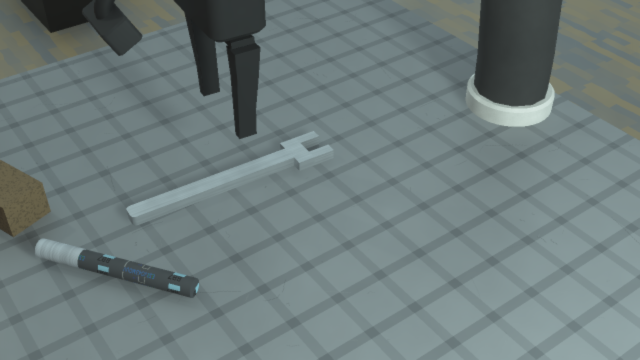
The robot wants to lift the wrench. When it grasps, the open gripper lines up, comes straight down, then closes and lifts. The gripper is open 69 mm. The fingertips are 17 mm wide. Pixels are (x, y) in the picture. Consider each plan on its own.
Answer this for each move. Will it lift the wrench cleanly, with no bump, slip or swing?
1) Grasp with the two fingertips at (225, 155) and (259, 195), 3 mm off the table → Yes.
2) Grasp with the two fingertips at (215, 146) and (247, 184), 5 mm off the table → Yes.
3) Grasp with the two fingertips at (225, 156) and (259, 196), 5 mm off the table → Yes.
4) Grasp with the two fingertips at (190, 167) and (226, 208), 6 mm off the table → Yes.
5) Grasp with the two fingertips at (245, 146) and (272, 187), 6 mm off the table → Yes.
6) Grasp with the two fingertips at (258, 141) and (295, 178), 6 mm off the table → Yes.
